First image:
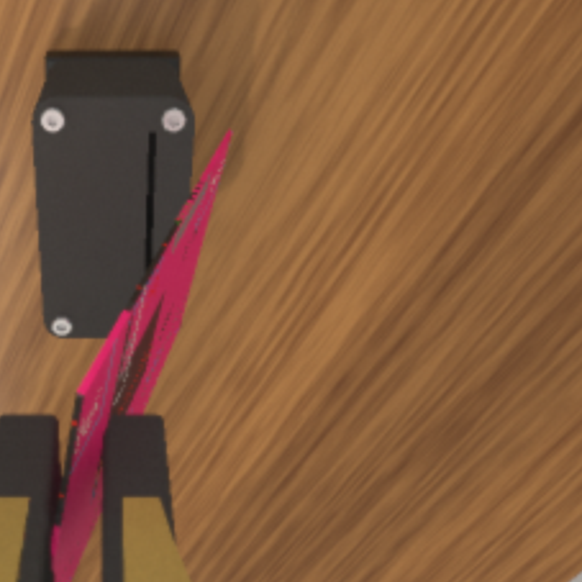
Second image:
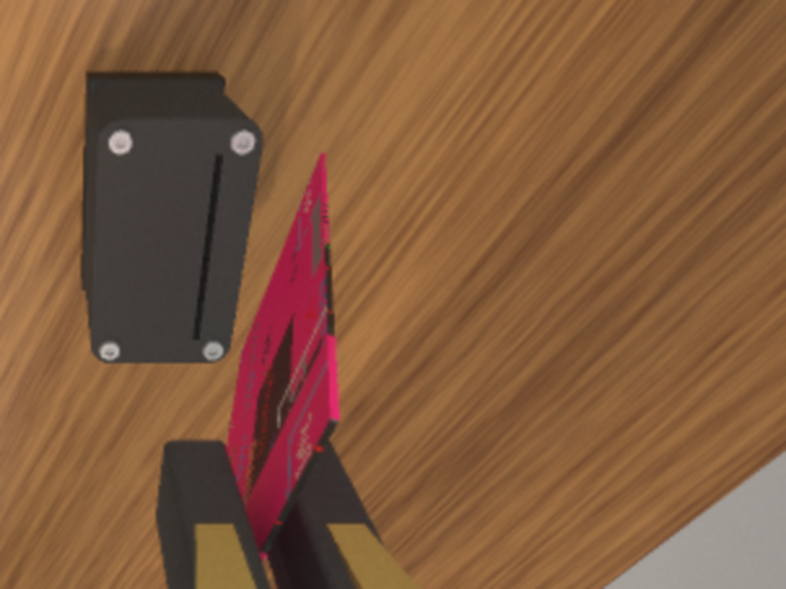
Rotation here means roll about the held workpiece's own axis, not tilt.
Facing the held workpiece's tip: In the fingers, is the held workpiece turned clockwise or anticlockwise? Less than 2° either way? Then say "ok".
anticlockwise
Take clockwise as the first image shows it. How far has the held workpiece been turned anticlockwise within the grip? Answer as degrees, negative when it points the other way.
-9
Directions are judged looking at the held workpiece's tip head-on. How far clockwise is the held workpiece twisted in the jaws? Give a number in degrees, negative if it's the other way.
-9
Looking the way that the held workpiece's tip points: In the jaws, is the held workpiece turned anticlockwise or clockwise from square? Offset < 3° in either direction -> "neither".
clockwise
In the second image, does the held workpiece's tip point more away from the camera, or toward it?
away
